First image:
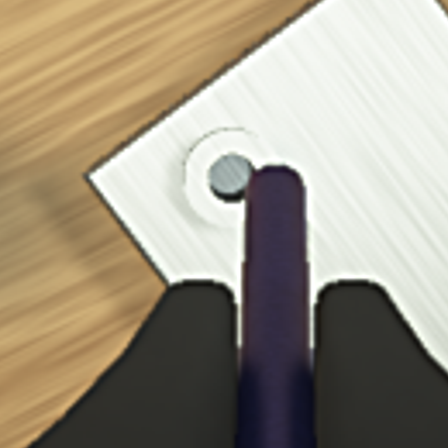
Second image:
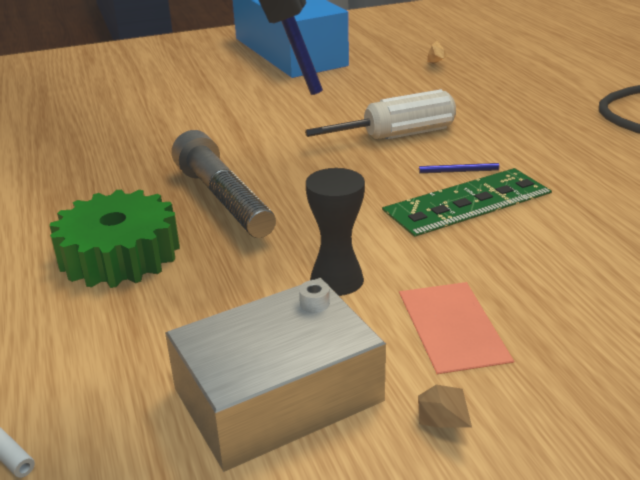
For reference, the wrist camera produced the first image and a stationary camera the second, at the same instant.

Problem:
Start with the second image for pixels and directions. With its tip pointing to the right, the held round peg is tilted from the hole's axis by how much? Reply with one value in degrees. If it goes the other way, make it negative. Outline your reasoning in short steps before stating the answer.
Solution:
Tip at (316, 92)
20 mm back along its center line: (293, 32)
If it were straight, that would be at (315, 30)
The difference has a component of 21.8 px to the left
At about 3.26 px/mm, that's 21.8 / 3.26 = 6.7 mm
Its back end leans asin(6.7 / 20) = 20° that way, so its tip points to the right
So: 20

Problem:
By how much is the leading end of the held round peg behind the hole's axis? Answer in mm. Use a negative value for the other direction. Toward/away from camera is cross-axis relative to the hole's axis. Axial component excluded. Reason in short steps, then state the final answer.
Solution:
Tip at (316, 92), hole at (314, 288)
Gap along the axis ≈ 78.2 mm
Pushed straight in, it lands at (322, 289)
Its miss has a component of 1.3 px toward the viewer
Scale that way ≈ 1.59 px/mm
Offset = 1.3 / 1.59 = 0.8 mm
So: -0.8

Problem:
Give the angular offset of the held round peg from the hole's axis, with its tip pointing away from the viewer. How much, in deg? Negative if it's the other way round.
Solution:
-7
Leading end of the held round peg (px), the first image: (275, 191)
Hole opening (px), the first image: (232, 178)
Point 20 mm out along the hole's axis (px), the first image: (239, 189)
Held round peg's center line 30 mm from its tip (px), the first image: (275, 411)
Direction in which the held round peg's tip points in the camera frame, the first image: [0.00, -0.30, 0.95]
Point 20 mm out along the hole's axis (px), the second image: (312, 244)
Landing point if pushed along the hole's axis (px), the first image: (235, 150)
